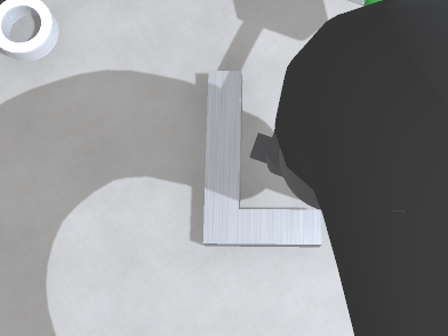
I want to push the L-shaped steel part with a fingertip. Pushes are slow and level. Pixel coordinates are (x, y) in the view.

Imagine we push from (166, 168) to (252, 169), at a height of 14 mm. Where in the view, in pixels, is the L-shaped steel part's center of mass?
(241, 179)

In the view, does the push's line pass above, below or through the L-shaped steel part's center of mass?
Above it

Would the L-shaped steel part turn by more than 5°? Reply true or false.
true
